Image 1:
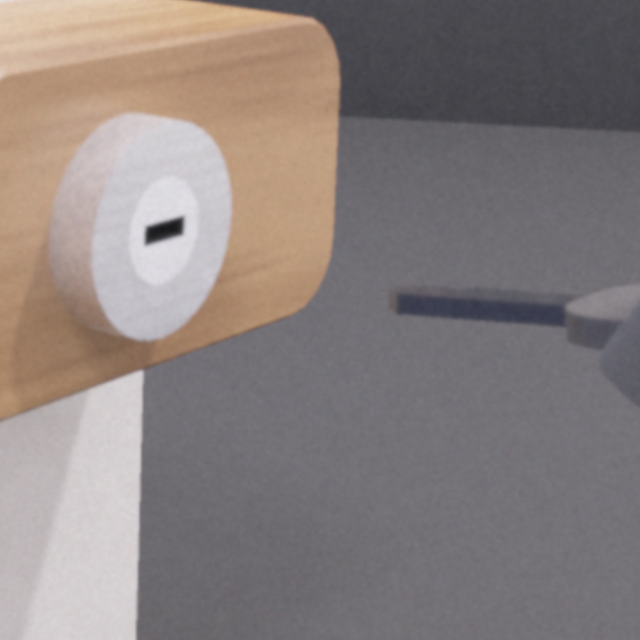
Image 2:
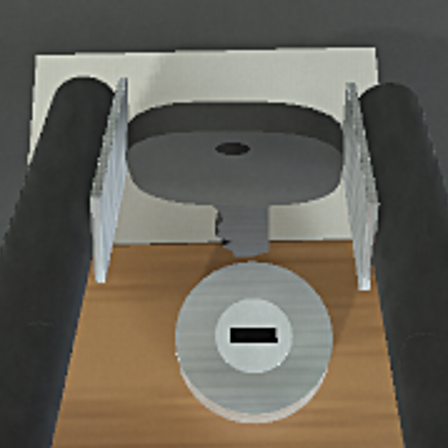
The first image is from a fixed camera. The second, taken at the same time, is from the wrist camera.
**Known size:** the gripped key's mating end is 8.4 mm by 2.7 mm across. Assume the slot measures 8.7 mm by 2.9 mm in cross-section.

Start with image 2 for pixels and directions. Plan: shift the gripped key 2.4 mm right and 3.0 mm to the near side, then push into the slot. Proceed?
Not yet. Swing the gripped key's back end 7° to the far side, pivoting on its tip. Twist it 3° counterclockwise, as seen from its back end. Then make that move, and guide it straight in.
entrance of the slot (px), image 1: x=164, y=230
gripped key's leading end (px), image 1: x=393, y=297
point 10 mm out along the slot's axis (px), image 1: x=225, y=243
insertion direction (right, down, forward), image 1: [-0.86, -0.13, 0.49]
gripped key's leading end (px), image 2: x=242, y=248
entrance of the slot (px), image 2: x=253, y=335
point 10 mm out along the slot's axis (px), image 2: x=254, y=318
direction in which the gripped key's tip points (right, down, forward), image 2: [0.06, 0.36, 0.93]
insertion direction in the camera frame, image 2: [0.03, 0.46, 0.89]
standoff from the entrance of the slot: 34.9 mm
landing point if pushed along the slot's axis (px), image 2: x=241, y=319
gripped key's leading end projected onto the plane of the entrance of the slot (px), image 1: x=174, y=250
